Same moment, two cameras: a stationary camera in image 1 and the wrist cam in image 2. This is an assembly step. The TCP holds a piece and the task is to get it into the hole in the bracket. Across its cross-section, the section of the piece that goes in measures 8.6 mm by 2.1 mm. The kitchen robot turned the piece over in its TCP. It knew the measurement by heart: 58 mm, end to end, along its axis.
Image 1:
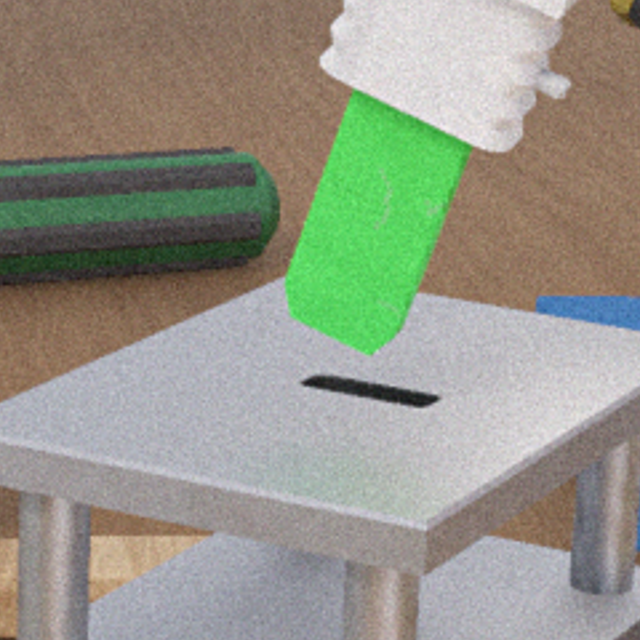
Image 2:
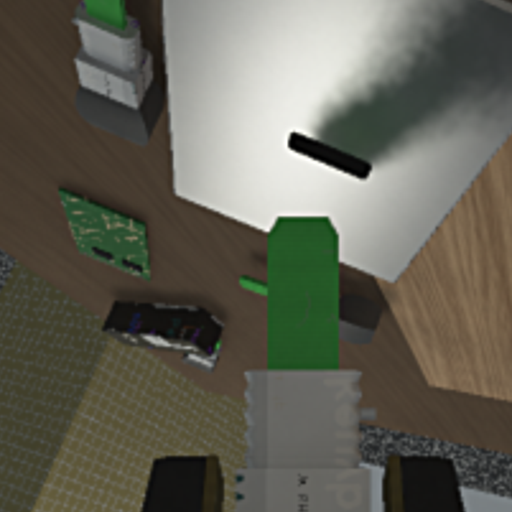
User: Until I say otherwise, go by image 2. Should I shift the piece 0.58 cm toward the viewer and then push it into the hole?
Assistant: Not yet. Tilt the piece's rear end 21 degrees to the left and 7 degrees toward the viewer, pivoting on its leading end. Twist it 8 degrees clockwise, as seen from its rear end. Then make that move, and slide it straight in.
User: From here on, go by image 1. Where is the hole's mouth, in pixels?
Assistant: [370, 390]
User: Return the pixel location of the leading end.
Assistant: [333, 332]
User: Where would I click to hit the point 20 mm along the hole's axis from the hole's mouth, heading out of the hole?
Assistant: [384, 115]
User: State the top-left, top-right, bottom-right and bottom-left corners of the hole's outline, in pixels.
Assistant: [299, 384], [320, 373], [442, 396], [422, 408]
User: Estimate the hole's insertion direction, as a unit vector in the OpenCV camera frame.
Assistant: [-0.05, 0.94, 0.34]
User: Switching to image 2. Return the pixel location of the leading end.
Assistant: [303, 218]
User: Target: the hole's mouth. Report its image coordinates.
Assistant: [329, 156]
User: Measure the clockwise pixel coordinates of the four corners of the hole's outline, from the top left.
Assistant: [292, 131], [371, 164], [364, 179], [288, 147]
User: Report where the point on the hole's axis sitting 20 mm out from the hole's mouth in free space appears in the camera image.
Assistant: [270, 306]
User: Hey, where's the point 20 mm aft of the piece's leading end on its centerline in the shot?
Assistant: [303, 379]
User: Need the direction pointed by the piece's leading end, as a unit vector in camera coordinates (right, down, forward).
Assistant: [0.00, -1.00, 0.07]
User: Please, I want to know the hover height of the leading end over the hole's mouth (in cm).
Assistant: 0.56
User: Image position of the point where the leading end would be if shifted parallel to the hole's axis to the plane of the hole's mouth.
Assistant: [317, 181]
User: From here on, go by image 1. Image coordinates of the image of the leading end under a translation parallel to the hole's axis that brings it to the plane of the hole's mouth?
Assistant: [329, 409]
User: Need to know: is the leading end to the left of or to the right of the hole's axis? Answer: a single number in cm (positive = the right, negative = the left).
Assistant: -0.28
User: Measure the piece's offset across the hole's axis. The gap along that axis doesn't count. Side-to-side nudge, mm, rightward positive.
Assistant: 2.8 mm
